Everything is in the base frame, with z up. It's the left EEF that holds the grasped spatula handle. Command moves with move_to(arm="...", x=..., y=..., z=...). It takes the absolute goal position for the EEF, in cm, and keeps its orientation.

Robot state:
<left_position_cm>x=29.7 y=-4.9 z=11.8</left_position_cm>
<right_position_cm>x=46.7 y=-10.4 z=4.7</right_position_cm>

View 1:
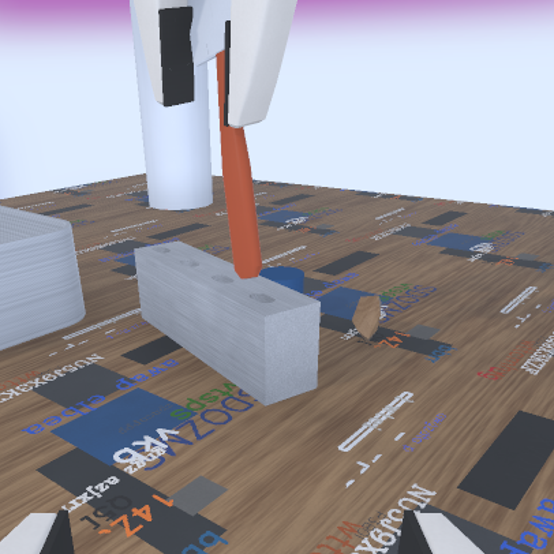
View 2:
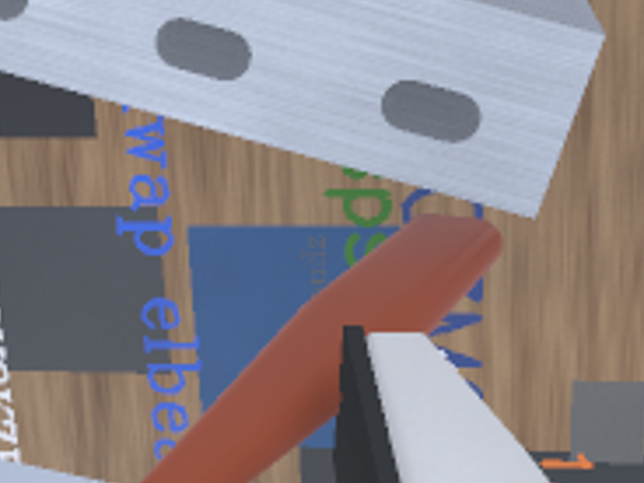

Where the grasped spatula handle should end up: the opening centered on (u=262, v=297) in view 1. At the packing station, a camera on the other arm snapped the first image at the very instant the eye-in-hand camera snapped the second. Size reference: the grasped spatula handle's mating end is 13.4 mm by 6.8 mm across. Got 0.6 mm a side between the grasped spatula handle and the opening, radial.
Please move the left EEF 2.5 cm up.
move_to(arm="left", x=29.7, y=-4.9, z=14.3)
